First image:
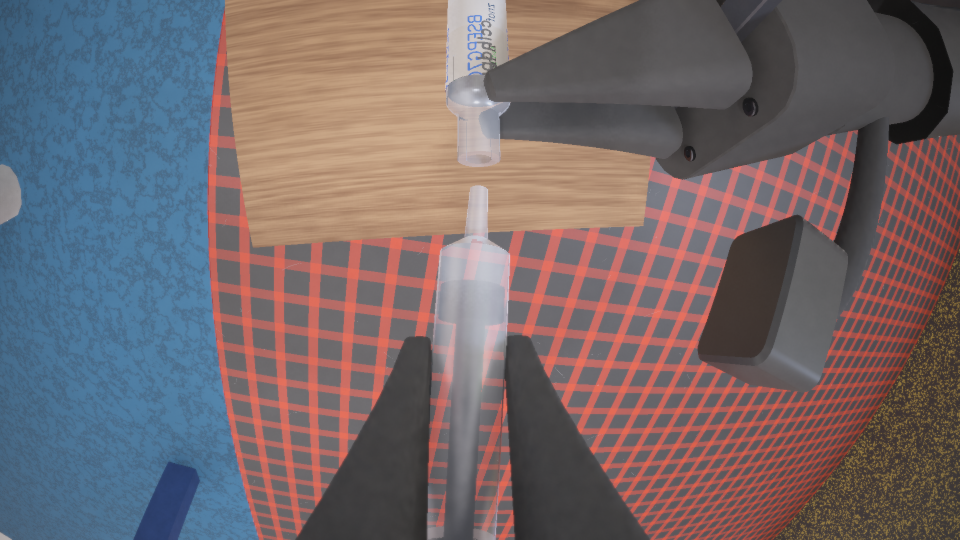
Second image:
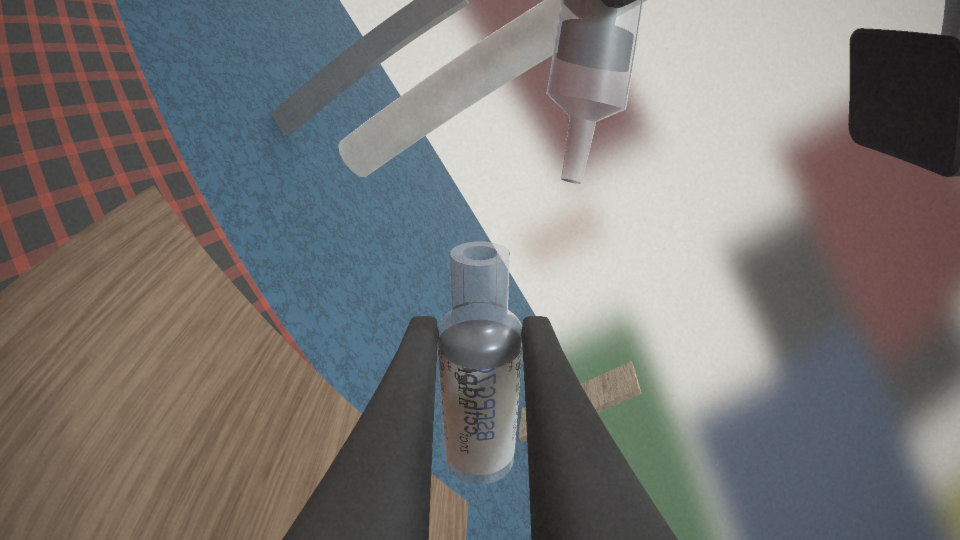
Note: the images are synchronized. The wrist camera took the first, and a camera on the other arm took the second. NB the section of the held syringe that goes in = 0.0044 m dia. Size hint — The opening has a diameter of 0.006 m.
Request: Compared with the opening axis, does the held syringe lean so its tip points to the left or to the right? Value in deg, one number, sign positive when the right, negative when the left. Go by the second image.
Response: -8
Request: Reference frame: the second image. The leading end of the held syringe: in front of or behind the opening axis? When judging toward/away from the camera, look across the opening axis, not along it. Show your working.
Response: The second image: tip at (571, 181), opening at (480, 252)
The first image: tip at (479, 189), opening at (478, 159)
Let g be the gap along the axis, d the offset away from the second image's camera, and s the offset to the right in the second image
s ≈ 15.0 mm
In the second image it looks 12.0 mm out along the axis: 0.91 g + 0.41 d - 0.04 s = 12.0
In the first image it looks -0.1 mm across the axis (right is positive): -0.98 d + 0.17 s = -0.1
Solving: g = 12.6 mm, d = 2.7 mm
So: behind
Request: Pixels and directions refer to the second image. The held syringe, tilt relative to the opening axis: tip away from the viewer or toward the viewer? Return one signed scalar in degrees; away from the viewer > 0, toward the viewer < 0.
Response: -5
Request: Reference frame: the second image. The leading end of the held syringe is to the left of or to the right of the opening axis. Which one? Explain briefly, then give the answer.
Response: Tip at (571, 181), opening at (480, 252)
Gap along the axis ≈ 12.7 mm
Pushed straight in, it lands at (565, 250)
Its miss has a component of 85.9 px to the right
Scale that way ≈ 5.72 px/mm
Offset = 85.9 / 5.72 = 15.0 mm
So: right
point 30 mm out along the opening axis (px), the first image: (480, 284)
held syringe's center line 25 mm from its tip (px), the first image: (471, 314)
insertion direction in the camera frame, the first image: [-0.01, -0.99, 0.13]
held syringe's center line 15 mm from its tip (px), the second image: (587, 93)
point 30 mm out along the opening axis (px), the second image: (480, 74)
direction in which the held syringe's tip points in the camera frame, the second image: [-0.14, 0.92, 0.37]
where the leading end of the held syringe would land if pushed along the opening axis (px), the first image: (478, 131)
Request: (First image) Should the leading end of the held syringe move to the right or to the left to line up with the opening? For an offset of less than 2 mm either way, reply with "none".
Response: none
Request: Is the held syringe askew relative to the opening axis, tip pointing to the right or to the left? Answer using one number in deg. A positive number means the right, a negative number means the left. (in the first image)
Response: 4
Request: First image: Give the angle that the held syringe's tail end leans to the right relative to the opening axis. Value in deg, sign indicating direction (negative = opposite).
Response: -4
